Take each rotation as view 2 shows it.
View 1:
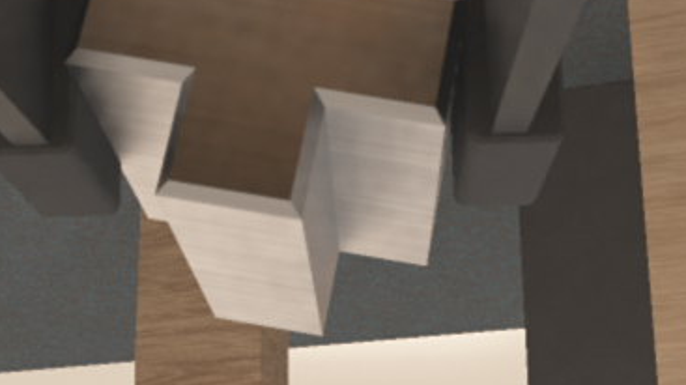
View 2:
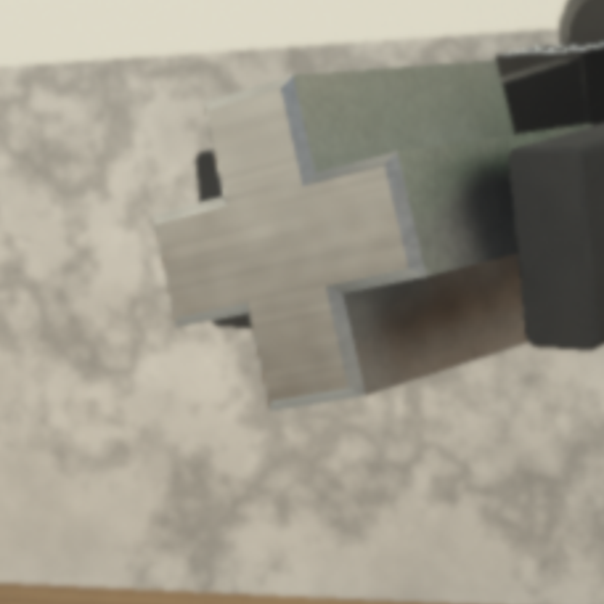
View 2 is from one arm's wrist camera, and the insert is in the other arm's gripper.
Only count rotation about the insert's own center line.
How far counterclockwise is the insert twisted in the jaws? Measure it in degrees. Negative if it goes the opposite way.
+12

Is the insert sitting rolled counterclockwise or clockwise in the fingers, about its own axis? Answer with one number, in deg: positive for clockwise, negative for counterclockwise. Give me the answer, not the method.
-12

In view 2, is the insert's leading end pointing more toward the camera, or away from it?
Toward
